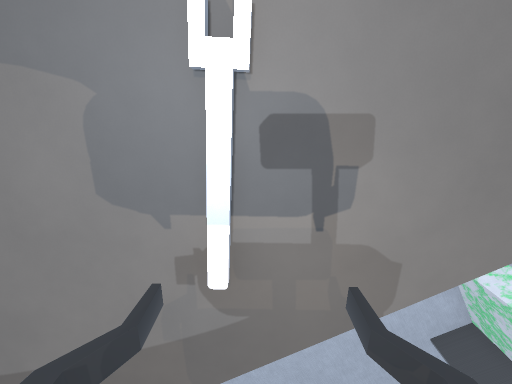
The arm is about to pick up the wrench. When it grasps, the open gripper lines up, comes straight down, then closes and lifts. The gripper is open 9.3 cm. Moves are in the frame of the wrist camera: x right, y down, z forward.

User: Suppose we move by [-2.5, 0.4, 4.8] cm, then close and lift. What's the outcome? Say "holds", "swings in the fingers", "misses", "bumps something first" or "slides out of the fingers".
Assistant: holds
